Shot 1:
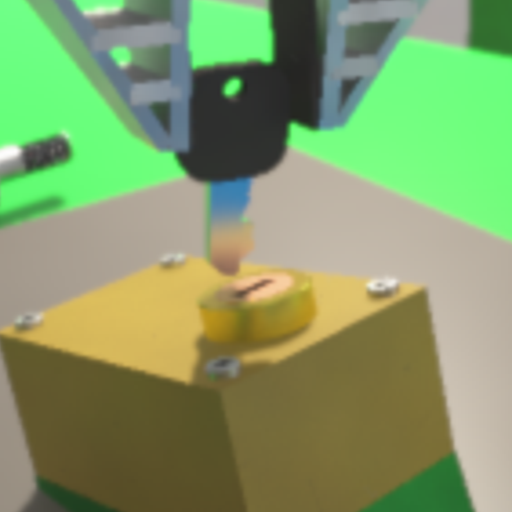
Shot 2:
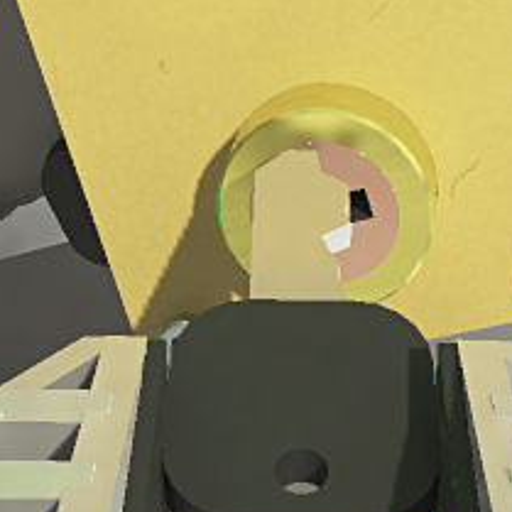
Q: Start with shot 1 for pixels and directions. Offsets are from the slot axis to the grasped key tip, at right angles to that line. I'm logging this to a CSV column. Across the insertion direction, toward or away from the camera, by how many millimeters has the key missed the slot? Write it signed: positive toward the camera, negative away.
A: -5
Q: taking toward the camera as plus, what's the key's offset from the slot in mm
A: -5 mm
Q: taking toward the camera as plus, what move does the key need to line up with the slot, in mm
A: +5 mm
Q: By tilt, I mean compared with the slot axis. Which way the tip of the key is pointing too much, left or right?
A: It points too much to the left.
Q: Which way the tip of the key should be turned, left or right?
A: It should be turned to the right.
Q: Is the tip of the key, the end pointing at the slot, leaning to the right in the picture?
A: No
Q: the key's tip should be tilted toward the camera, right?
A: yes
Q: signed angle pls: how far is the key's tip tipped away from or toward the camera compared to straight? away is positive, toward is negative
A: +11.9°
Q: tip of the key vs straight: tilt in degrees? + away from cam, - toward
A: +11.9°
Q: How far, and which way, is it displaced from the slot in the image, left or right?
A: 4 mm left
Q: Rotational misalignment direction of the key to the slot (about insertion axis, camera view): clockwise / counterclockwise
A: clockwise
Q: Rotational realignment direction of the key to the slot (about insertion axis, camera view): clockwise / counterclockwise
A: counterclockwise
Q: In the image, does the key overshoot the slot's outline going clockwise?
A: Yes.
